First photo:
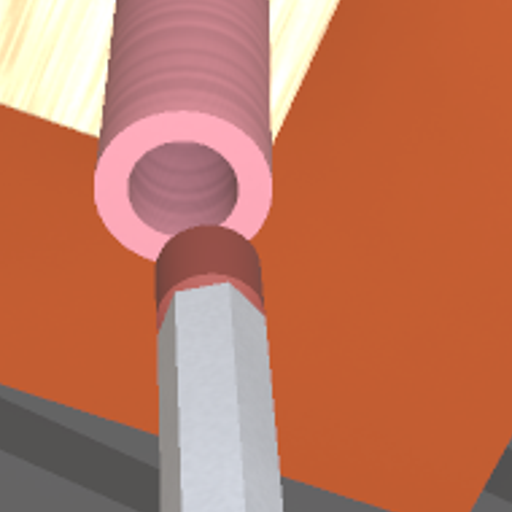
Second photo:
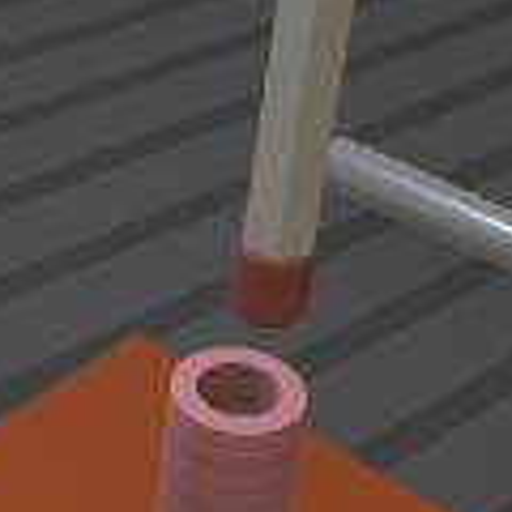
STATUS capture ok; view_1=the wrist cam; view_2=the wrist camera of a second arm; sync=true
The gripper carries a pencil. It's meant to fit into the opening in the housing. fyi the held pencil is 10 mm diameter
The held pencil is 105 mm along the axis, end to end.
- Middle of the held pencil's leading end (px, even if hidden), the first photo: [207, 264]
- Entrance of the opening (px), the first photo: [183, 189]
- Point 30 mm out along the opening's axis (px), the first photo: [174, 363]
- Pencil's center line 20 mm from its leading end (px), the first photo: [214, 386]
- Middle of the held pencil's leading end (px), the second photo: [267, 311]
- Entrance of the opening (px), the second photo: [238, 389]
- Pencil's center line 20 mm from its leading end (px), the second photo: [288, 172]
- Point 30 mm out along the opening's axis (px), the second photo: [265, 190]
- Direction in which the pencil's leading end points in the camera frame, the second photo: [-0.12, 0.90, 0.43]
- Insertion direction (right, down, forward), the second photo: [-0.10, 0.88, 0.47]
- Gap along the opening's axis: 11.1 mm
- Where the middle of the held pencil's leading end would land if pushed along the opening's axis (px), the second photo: [257, 381]
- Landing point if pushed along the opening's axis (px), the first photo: [209, 204]

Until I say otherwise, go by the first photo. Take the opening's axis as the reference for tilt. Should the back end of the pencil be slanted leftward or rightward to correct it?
It should be slanted leftward.

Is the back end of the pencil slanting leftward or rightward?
It slants rightward.

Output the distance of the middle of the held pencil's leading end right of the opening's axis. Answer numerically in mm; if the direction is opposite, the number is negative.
2.7

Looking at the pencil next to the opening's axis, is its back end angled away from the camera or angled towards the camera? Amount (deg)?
0°

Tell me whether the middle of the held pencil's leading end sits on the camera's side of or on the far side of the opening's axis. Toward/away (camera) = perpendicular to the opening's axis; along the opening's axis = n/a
Far side

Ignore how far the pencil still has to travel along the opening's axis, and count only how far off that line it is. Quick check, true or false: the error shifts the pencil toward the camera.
False
